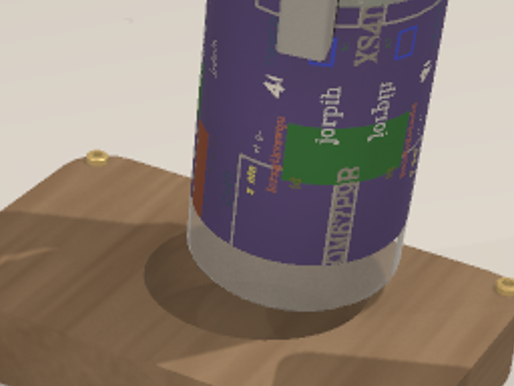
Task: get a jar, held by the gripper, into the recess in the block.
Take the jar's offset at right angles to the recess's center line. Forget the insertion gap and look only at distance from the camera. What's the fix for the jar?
Move it toward the camera.
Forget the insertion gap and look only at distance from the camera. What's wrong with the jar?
Too far from the camera.
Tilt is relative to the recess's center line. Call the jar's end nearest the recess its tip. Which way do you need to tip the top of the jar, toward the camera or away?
away
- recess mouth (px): (257, 278)
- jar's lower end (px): (292, 248)
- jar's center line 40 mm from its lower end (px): (313, 96)
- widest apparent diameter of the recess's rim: 227 px
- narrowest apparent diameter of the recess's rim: 116 px
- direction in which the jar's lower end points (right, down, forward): [-0.06, 0.70, 0.71]
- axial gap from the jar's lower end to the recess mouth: 5.3 mm
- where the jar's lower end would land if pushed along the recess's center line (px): (290, 268)
